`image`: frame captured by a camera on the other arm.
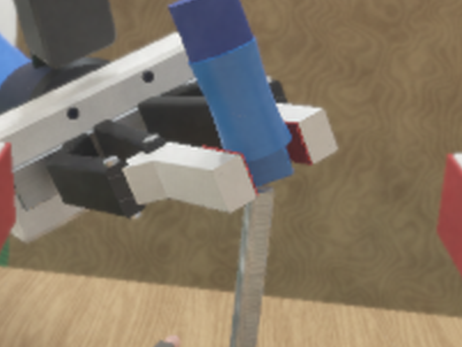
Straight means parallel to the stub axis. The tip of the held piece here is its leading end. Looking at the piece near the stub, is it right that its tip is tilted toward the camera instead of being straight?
No
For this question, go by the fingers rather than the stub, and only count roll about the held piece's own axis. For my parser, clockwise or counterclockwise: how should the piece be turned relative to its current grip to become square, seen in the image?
counterclockwise
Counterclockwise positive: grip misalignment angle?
-31°
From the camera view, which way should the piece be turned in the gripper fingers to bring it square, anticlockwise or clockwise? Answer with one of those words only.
anticlockwise
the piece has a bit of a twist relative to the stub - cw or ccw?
cw
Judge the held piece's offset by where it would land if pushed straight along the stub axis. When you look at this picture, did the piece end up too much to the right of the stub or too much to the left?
right
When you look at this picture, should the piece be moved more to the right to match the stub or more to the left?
left
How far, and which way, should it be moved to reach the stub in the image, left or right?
2.1 mm left
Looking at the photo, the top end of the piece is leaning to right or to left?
left
